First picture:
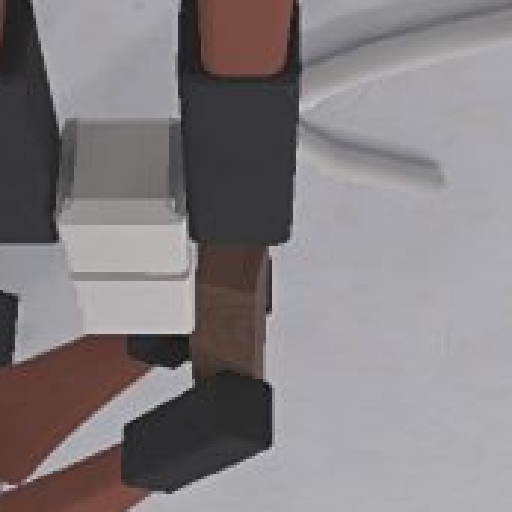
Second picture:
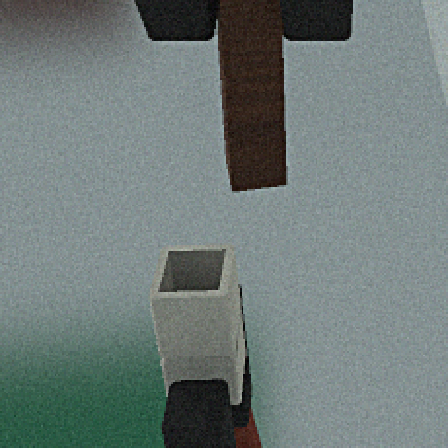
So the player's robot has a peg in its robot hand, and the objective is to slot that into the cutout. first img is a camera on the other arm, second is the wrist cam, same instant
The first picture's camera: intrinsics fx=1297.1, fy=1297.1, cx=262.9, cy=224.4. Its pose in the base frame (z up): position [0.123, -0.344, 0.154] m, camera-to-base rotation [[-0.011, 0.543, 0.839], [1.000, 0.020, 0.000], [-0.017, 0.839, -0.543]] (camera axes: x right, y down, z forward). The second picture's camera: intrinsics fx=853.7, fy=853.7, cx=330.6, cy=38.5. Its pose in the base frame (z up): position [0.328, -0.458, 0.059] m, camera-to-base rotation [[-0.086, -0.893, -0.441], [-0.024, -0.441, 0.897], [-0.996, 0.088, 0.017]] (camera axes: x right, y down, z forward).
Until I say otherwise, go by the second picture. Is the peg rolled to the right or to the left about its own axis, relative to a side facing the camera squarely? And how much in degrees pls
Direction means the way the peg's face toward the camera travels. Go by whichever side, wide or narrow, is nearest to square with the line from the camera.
right, 6 deg
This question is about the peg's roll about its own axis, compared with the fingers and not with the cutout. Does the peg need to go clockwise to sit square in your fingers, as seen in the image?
Yes
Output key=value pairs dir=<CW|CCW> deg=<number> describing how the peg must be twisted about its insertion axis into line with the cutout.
dir=CW deg=12
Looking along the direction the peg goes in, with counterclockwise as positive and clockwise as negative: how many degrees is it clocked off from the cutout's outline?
12°
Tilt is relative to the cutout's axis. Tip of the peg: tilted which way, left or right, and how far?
2° to the left
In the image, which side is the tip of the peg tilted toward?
Left
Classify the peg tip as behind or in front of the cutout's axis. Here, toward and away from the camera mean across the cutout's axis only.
behind
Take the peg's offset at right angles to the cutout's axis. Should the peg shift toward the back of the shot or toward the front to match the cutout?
Toward the front
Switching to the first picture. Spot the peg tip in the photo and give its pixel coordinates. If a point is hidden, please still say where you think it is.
(227, 255)
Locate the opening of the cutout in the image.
(140, 284)
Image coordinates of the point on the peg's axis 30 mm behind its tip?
(229, 353)
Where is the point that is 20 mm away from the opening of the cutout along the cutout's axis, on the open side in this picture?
(152, 363)
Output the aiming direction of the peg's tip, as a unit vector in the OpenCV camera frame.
[0.01, -0.47, -0.88]
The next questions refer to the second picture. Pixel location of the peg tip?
(255, 172)
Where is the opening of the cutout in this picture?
(192, 270)
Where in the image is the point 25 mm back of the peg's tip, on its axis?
(249, 27)
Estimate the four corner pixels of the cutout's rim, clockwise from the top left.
(168, 251), (225, 249), (219, 290), (158, 292)
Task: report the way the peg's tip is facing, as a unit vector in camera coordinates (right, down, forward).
[0.00, 0.90, 0.44]
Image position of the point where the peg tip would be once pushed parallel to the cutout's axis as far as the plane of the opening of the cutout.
(261, 230)
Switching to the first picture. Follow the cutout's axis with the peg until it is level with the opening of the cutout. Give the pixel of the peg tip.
(225, 205)
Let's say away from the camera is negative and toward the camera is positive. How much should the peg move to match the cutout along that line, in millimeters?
+8.8 mm
